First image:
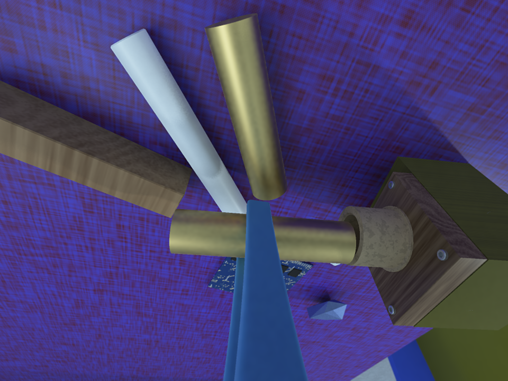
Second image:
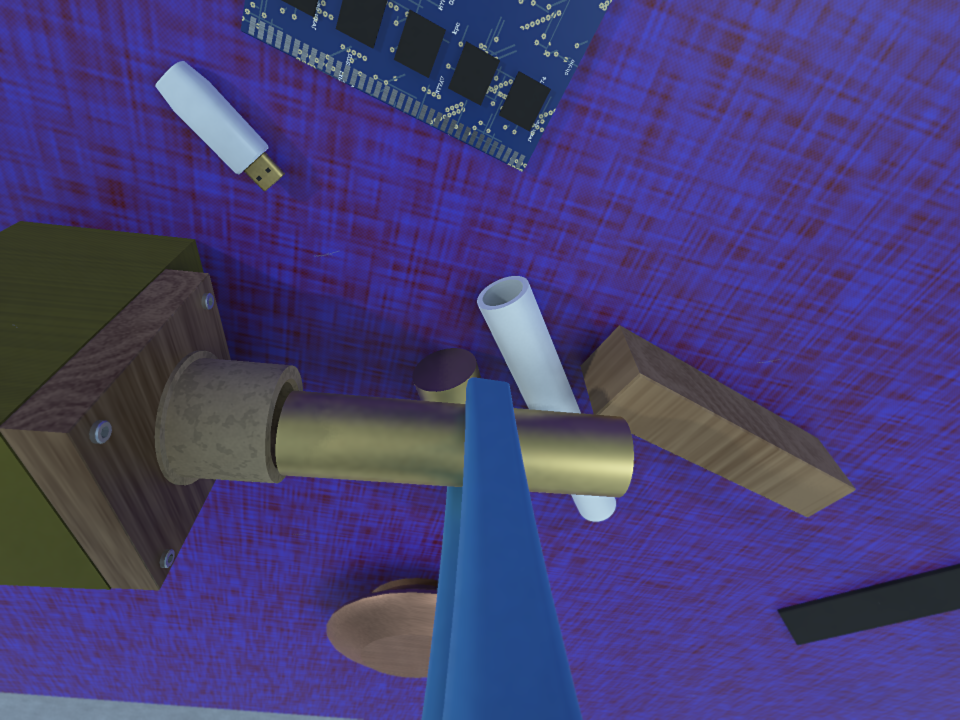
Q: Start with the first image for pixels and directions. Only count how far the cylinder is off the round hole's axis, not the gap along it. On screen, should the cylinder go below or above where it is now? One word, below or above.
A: above
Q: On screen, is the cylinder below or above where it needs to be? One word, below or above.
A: below
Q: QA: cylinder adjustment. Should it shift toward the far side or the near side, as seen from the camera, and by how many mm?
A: Far side, 2.0 mm
